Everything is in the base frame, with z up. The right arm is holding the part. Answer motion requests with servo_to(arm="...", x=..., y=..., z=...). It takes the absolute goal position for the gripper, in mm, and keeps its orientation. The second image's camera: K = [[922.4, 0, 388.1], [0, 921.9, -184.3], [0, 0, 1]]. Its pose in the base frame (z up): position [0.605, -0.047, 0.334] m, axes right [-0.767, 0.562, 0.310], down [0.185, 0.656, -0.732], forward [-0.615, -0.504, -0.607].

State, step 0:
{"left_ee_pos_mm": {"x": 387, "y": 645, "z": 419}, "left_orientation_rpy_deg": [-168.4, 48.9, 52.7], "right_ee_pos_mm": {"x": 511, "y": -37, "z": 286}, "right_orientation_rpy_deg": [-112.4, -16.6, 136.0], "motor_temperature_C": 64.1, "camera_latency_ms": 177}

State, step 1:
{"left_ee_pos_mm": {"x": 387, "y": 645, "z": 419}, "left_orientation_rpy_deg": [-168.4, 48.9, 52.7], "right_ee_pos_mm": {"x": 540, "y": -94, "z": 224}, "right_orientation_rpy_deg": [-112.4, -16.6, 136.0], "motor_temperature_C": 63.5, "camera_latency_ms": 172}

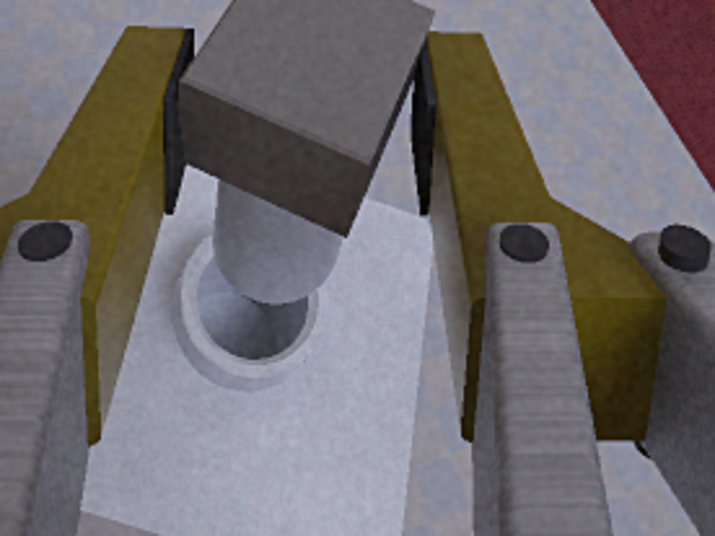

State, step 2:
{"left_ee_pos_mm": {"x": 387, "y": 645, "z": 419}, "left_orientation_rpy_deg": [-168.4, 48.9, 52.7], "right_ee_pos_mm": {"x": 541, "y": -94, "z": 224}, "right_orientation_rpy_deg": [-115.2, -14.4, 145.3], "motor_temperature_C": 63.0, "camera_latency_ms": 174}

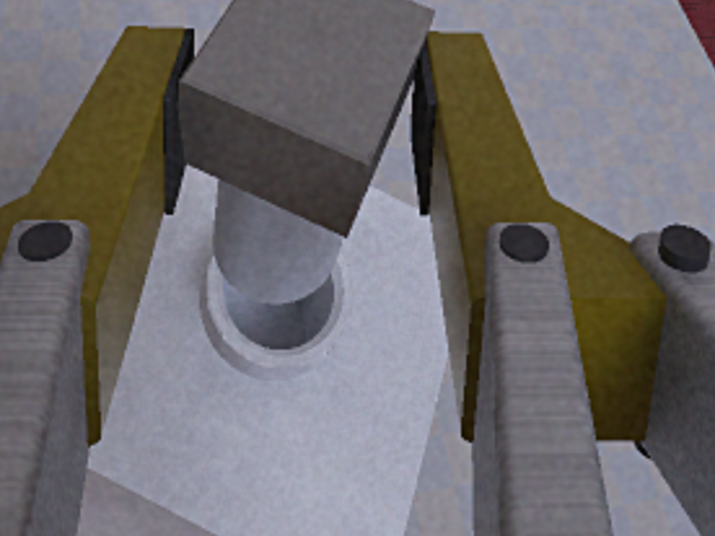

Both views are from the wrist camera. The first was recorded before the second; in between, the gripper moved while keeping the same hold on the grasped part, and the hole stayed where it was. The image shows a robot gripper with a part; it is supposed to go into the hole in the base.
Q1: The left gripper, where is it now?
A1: {"x": 387, "y": 645, "z": 419}

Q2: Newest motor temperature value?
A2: 63.0 C

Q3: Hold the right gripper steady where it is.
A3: servo_to(arm="right", x=541, y=-94, z=224)
